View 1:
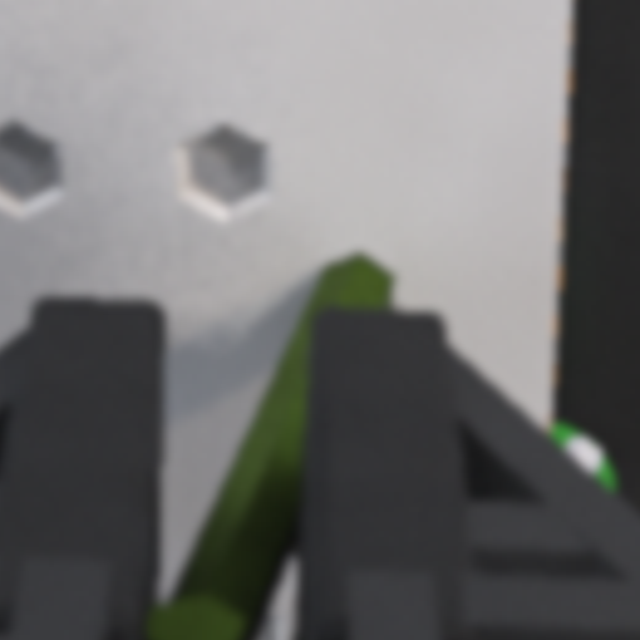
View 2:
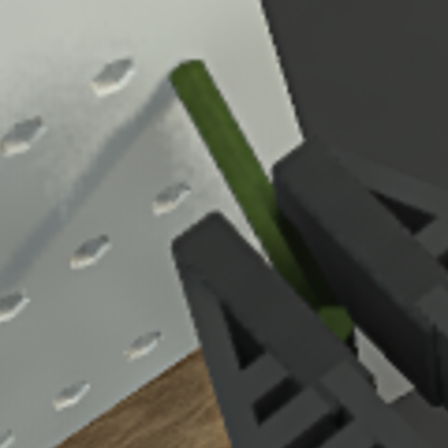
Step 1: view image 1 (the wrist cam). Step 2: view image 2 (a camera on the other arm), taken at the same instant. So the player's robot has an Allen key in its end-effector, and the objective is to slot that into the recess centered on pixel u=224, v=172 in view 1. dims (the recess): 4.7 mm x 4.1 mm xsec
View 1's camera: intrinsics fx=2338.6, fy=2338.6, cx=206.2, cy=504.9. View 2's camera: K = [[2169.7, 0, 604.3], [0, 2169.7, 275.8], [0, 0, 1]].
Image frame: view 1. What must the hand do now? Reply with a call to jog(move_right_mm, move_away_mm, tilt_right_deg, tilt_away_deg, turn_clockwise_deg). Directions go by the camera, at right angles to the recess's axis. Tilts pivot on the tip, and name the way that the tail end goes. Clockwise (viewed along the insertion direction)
jog(-8.2, -4.8, 8, -2, -4)
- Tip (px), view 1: (359, 285)
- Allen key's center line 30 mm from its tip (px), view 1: (219, 605)
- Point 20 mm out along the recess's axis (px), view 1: (175, 359)
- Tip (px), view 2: (185, 70)
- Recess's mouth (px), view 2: (114, 76)
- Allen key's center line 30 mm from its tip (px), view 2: (312, 296)
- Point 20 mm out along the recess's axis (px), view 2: (222, 216)
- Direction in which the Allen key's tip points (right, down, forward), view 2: [-0.50, -0.80, 0.33]
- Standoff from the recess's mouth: 0.4 mm
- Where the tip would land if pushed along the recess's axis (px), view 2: (183, 67)
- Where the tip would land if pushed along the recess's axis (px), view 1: (360, 282)
